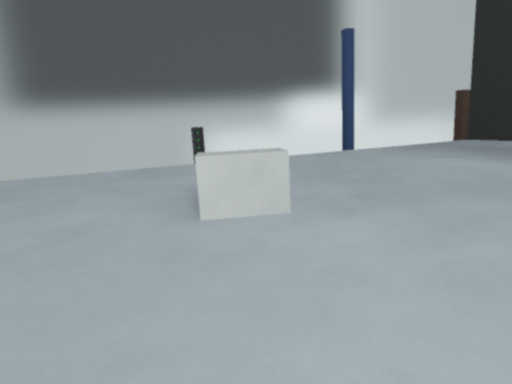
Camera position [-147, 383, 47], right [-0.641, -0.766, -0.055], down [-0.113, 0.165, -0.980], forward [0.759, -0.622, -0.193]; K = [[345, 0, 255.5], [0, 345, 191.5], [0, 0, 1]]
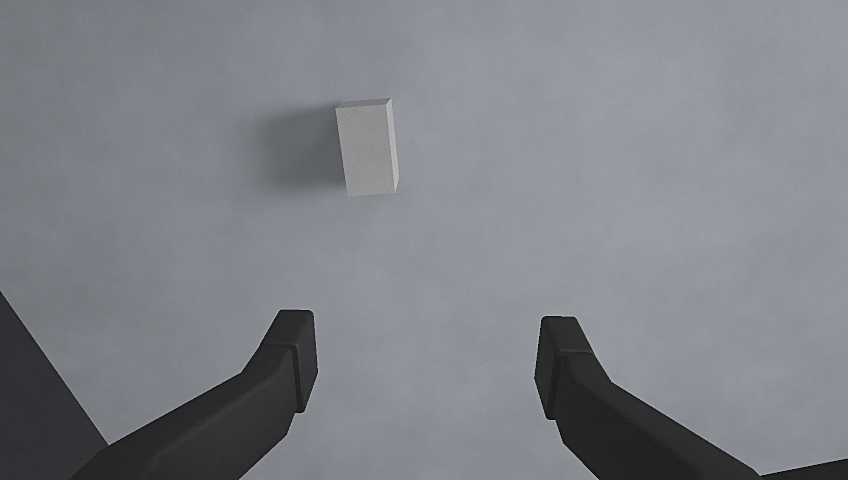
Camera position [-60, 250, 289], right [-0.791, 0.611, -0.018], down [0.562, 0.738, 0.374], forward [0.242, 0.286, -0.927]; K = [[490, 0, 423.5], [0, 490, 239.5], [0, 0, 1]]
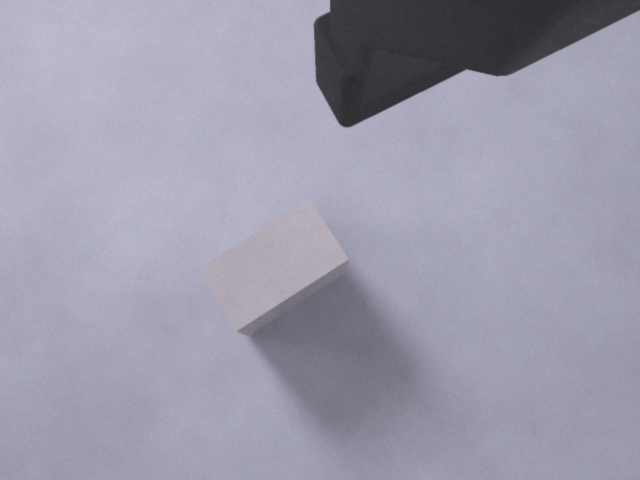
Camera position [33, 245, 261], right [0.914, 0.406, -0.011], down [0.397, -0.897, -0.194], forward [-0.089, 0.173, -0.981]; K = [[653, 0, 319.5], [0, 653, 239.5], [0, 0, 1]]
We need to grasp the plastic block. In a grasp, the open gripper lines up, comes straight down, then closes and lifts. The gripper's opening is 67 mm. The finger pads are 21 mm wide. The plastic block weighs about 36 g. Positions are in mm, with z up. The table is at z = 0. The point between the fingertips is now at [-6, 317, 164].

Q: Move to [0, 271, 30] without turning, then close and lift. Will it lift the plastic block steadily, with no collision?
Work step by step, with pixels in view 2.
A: Open fingertips: [305, 148] and [430, 151]
Their height above the table: 30 mm
Way in: clear.
The fingers overlap it by 3 mm from their tips.
Width at the pads: 27 mm
Once gripped, the pads press on it head-on.
Weight: about 36 g
Center of mass: [369, 146], 1 mm horizontally from the middle of where it's gripped
The pads can hold that.
Answer: Yes

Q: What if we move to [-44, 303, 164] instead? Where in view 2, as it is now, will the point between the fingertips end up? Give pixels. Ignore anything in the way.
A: [502, 244]

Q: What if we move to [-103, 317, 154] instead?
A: [706, 145]

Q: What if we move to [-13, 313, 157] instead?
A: [438, 315]

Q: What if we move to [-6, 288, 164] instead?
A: [365, 278]
